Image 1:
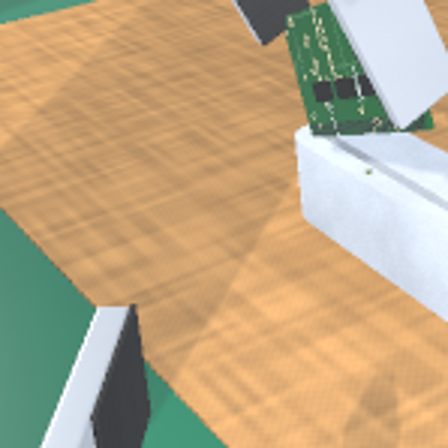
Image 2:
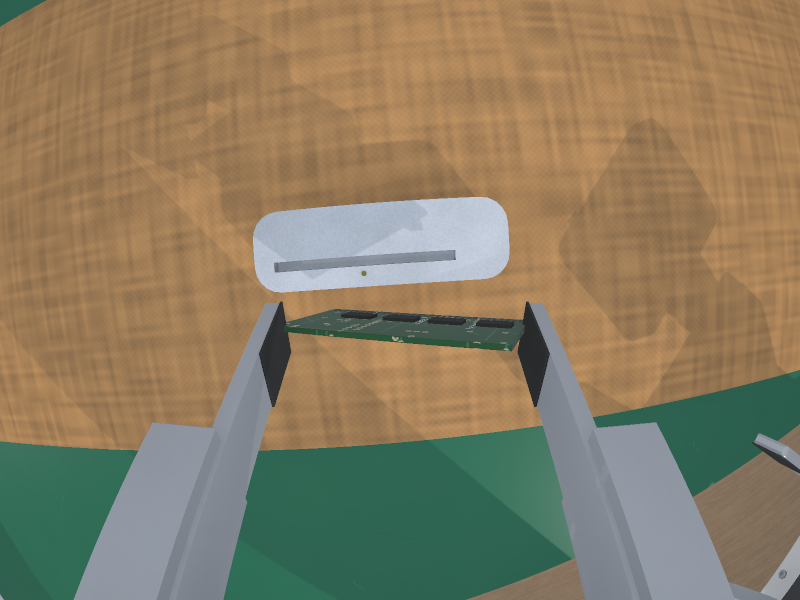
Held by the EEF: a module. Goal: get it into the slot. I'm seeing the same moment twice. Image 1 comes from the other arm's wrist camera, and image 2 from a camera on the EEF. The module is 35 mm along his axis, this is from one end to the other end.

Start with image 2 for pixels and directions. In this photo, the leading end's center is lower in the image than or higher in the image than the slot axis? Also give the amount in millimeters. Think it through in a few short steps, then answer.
Leading end at [424, 316], slot at [363, 260]
Gap along the axis ≈ 23.7 mm
Pushed straight in, it lands at [422, 307]
Its miss has a component of 46.5 px toward the bottom of the picture
Scale that way ≈ 2.7 px/mm
Offset = 46.5 / 2.7 = 17.2 mm
Answer: lower, 17.2 mm
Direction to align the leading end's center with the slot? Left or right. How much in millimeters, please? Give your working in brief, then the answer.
Leading end at [424, 316], slot at [363, 260]
Gap along the axis ≈ 23.7 mm
Pushed straight in, it lands at [422, 307]
Its miss has a component of 59.2 px right
Scale that way ≈ 2.71 px/mm
Offset = 59.2 / 2.71 = 21.8 mm
Answer: left, 21.8 mm
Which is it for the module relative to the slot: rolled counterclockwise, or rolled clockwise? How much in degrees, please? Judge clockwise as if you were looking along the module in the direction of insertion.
clockwise, 4 degrees
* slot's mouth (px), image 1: [381, 167]
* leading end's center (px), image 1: [366, 133]
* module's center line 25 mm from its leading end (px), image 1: [342, 38]
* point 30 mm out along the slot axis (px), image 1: [377, 72]
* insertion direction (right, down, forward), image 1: [0.06, 0.82, 0.57]
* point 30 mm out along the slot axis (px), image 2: [354, 263]
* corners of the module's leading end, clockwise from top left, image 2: [338, 308], [524, 319], [524, 324], [338, 313]
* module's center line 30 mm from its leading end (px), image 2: [387, 334]
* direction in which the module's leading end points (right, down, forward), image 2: [0.37, -0.13, 0.92]
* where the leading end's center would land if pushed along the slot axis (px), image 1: [370, 212]
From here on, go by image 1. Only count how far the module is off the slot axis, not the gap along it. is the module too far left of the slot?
yes
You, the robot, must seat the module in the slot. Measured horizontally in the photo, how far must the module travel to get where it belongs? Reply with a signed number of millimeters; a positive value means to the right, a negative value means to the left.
+3.8 mm
